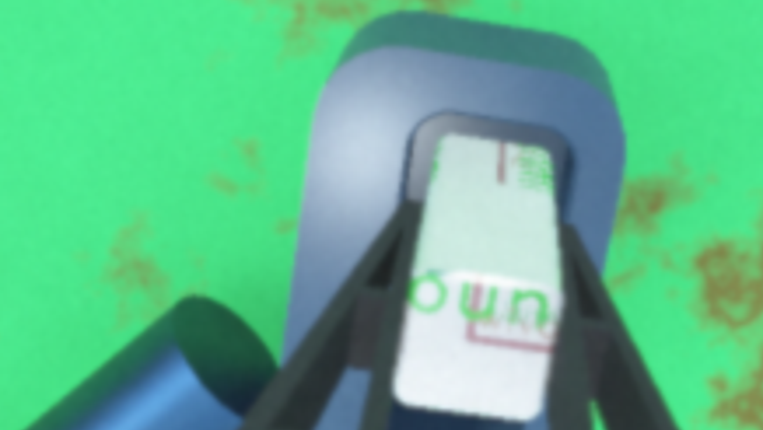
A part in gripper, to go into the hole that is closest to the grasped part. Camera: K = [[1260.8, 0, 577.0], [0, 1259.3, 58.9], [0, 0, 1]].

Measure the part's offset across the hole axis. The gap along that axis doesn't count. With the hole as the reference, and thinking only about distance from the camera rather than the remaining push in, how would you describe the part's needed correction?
Further from the camera

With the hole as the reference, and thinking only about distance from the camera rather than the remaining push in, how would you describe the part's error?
Closer to the camera than the target

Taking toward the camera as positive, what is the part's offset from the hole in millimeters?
1 mm
